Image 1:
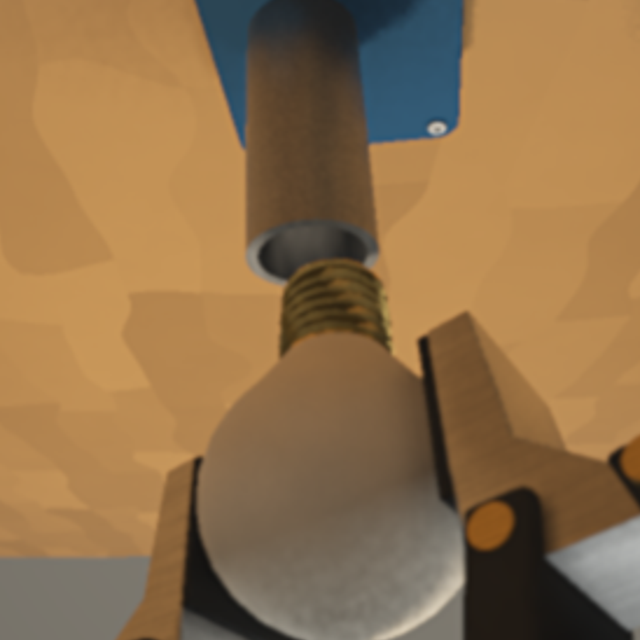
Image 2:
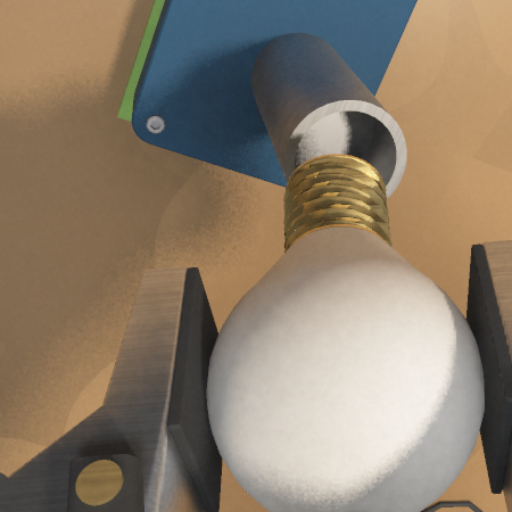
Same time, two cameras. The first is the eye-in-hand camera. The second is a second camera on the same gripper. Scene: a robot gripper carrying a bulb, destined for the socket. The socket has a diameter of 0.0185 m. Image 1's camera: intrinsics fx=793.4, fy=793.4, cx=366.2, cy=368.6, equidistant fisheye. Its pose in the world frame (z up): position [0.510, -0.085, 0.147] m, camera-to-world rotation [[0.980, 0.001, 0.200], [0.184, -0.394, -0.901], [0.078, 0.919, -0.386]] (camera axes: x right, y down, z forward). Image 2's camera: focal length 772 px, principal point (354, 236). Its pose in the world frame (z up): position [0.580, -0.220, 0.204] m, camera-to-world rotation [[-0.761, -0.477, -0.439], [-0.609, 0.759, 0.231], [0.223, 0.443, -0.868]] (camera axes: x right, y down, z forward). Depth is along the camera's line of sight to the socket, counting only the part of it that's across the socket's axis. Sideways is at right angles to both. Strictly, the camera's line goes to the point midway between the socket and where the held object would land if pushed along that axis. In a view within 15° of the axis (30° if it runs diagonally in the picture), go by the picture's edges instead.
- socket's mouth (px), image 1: (312, 256)
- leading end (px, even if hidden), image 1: (333, 297)
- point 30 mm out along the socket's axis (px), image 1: (322, 427)
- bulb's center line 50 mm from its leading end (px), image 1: (346, 582)
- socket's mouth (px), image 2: (346, 161)
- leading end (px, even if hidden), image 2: (334, 190)
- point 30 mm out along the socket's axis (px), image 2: (391, 235)
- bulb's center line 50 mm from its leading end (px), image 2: (350, 469)
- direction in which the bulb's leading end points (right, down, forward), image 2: [-0.06, -0.72, 0.69]
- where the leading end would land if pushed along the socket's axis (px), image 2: (323, 168)
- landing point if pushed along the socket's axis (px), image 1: (330, 245)
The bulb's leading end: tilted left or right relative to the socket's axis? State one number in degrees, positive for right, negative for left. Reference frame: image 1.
1
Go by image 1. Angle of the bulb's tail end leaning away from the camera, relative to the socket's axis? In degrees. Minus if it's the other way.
-21
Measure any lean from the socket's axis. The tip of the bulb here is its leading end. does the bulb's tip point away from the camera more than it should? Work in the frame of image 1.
yes
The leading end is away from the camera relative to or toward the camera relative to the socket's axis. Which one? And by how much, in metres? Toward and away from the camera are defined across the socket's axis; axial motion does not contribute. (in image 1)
toward, 0.0029 m
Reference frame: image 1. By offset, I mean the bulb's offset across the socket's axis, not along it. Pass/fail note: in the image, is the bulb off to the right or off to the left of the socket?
Off to the right
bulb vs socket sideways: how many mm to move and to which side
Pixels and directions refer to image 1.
3.0 mm, left
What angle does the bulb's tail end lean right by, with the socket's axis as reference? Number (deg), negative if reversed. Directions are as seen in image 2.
-16
